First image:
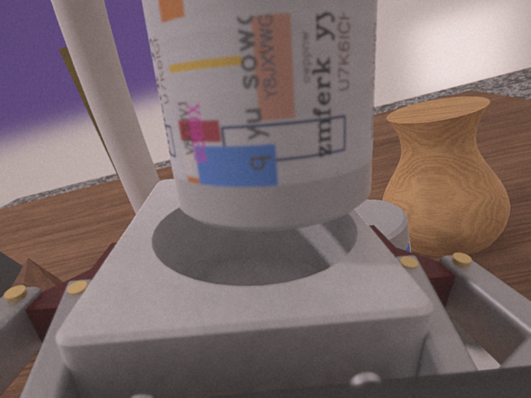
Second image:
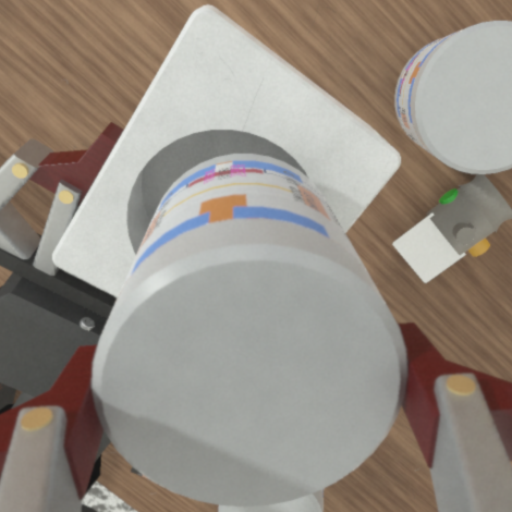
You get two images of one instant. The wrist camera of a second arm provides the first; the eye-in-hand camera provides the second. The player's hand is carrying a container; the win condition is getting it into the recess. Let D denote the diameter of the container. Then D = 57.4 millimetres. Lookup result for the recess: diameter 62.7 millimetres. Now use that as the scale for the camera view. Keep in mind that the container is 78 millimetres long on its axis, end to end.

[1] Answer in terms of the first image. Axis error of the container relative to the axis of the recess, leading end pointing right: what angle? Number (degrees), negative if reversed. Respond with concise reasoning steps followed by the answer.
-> Leading end at (273, 194)
50 mm back along its center line: (260, 12)
If it were straight, that would be at (269, 9)
The difference has a component of 9.0 px left
At about 3.91 px/mm, that's 9.0 / 3.91 = 2.3 mm
Its tail end leans asin(2.3 / 50) = 3° that way, so its leading end points right
=> 3
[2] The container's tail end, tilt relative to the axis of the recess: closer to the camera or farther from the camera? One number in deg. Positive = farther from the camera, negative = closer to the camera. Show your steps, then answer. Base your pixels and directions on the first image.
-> If it were straight, the container would be seen about 68° from end-on
It's seen about 71° from end-on
Its tail end leans 71 - 68 = 3° farther from the camera, so its leading end points closer to the camera
=> 3
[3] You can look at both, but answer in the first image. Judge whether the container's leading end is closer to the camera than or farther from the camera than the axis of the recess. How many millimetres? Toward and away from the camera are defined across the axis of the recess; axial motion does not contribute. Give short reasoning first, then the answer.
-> The first image: leading end at (273, 194), recess at (255, 223)
The second image: leading end at (244, 243), recess at (225, 226)
Let g be the gap along the axis, d the offset away from the first image's camera, and s the offset to the right in the first image
s ≈ 6.2 mm
In the first image it looks 8.9 mm out along the axis: 0.89 g + 0.45 d - 0.02 s = 8.9
In the second image it looks 5.4 mm out along the axis: 0.39 g - 0.75 d + 0.54 s = 5.4
Solving: g = 9.1 mm, d = 2.0 mm
=> farther, 2.0 mm
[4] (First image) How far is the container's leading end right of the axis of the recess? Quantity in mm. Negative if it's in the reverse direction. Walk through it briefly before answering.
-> Leading end at (273, 194), recess at (255, 223)
Gap along the axis ≈ 9.1 mm
Pushed straight in, it lands at (274, 220)
Its miss has a component of 19.4 px right
Scale that way ≈ 3.13 px/mm
Offset = 19.4 / 3.13 = 6.2 mm
=> 6.2
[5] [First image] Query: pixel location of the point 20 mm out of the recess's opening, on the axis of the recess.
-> (252, 162)
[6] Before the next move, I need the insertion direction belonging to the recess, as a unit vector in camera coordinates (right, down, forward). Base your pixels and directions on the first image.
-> [0.03, 0.92, 0.38]
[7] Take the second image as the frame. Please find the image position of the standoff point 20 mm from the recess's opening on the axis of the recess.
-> (225, 252)
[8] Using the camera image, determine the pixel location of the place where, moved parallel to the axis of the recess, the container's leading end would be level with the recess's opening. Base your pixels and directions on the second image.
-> (244, 232)
